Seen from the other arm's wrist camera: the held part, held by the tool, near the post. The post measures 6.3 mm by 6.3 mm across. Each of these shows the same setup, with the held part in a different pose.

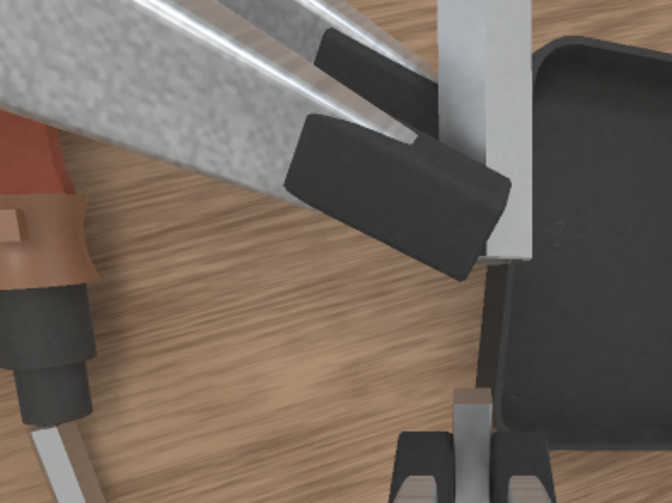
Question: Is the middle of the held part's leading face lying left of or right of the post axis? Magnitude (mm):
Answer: Right, 2.0 mm

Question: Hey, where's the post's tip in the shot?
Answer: (472, 395)

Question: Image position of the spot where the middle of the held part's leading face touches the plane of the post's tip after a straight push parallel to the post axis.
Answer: (484, 427)

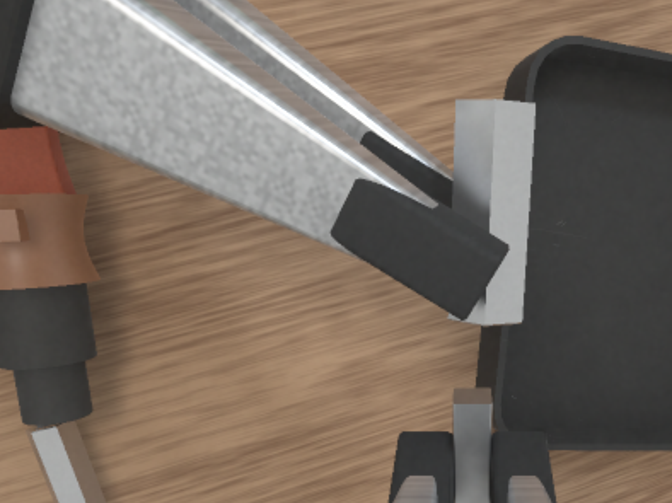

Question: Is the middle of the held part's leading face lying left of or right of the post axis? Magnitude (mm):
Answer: Right, 2.1 mm

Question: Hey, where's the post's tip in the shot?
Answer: (472, 395)

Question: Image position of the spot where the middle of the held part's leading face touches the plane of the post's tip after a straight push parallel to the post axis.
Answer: (484, 380)

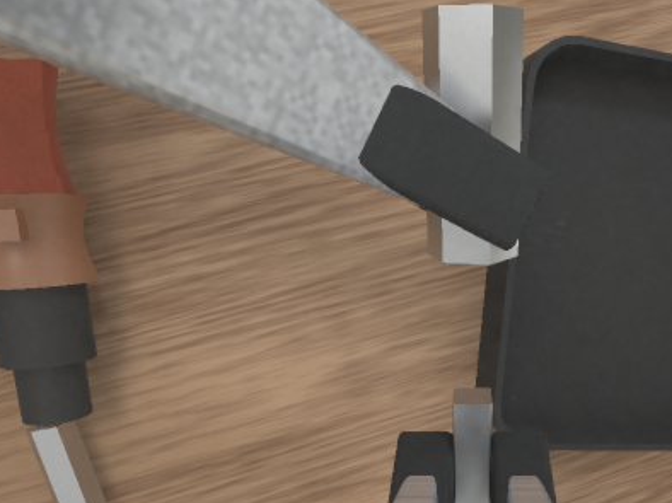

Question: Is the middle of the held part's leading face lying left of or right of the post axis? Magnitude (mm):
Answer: 0.0 mm

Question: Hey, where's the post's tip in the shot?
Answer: (472, 395)

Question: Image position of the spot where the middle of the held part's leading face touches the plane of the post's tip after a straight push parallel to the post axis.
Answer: (472, 395)

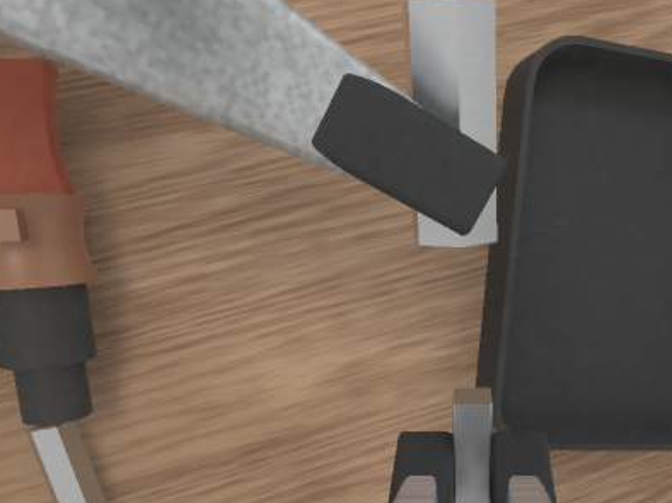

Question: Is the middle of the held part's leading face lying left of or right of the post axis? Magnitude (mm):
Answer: Left, 2.8 mm

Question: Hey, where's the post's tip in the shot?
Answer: (472, 395)

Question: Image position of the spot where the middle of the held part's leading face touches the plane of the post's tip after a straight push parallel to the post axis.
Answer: (455, 385)
